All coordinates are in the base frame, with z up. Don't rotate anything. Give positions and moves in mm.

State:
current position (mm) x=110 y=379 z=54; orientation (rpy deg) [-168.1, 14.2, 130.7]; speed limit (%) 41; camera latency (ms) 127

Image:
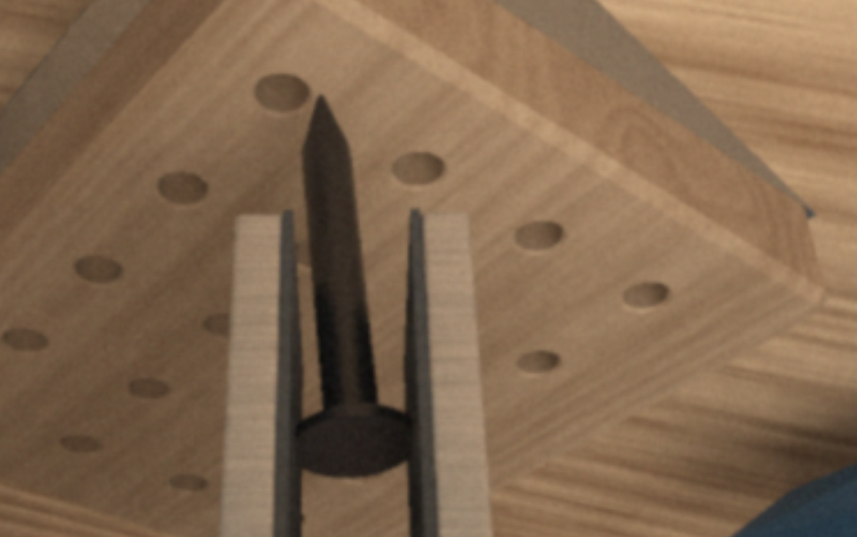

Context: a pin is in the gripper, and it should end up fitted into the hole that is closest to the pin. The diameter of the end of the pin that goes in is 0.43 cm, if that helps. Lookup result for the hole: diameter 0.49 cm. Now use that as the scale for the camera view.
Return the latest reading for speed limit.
41%
